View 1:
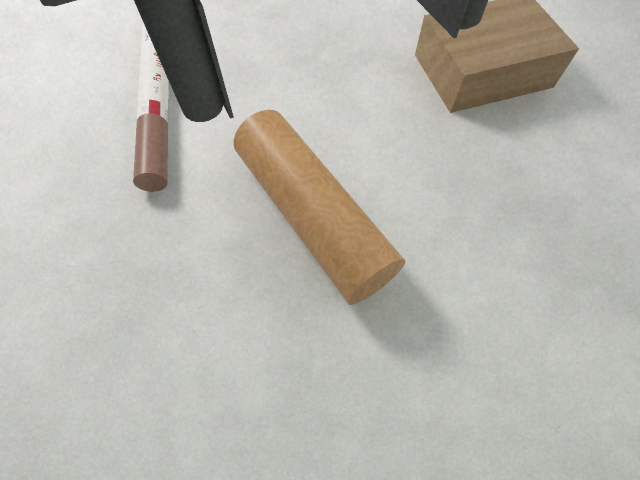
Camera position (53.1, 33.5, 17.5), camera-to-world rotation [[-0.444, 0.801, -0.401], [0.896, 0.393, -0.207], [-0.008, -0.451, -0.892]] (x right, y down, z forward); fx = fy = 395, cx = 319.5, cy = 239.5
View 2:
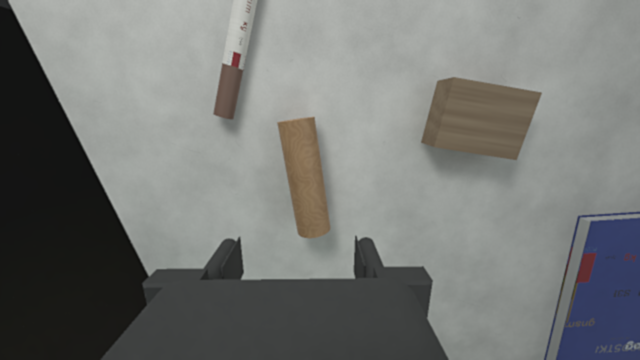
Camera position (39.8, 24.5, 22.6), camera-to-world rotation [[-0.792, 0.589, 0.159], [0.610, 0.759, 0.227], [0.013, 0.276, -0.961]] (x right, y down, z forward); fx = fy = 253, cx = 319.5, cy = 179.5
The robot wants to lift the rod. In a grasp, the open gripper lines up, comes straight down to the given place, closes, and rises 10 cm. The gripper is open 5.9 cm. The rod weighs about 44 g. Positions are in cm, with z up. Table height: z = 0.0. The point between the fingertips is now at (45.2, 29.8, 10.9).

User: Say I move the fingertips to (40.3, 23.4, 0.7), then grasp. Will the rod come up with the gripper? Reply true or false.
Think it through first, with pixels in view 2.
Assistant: Open fingertips: (268, 99) and (339, 99)
Their height above the table: 0.7 cm
Way in: clear.
Between the pads: nothing. They close 0.3 cm to the side of it.
Answer: false
